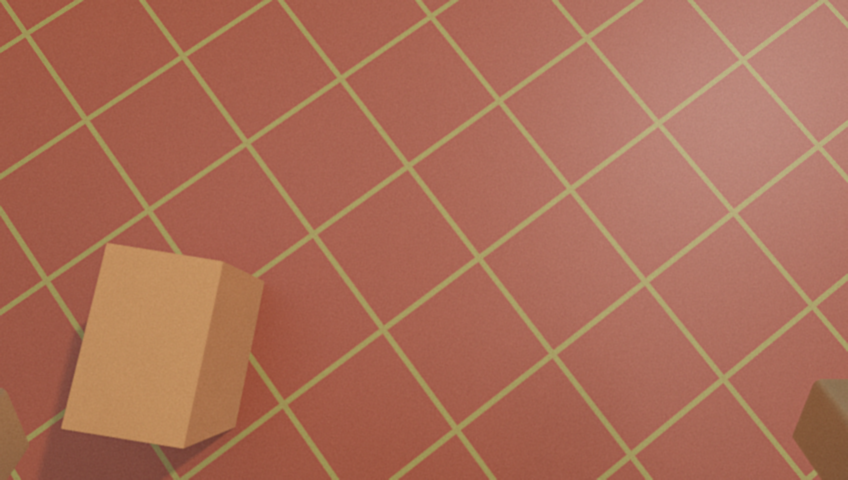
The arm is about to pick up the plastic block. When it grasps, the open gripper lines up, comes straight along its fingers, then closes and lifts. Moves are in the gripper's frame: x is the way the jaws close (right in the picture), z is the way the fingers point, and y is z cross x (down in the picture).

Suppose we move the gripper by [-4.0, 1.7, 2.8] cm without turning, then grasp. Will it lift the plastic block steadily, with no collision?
Yes

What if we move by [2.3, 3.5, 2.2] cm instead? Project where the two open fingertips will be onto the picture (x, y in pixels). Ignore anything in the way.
[250, 464] and [806, 457]

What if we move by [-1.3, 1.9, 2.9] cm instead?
[61, 379] and [630, 374]

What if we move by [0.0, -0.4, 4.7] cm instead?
[136, 227] and [686, 224]
